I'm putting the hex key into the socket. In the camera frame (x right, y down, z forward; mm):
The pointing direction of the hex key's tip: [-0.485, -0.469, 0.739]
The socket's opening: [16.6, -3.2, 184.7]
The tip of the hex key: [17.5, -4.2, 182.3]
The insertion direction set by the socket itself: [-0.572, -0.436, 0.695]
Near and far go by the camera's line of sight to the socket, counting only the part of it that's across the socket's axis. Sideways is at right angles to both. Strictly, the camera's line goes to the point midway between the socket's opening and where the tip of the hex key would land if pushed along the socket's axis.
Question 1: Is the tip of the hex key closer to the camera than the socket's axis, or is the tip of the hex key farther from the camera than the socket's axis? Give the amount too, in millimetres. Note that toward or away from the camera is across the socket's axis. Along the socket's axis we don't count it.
1 mm closer
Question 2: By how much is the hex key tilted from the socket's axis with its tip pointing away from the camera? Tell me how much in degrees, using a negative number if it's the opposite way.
4
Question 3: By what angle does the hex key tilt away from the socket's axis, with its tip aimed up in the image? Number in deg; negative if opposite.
4
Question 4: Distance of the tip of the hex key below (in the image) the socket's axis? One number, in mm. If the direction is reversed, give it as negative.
-2
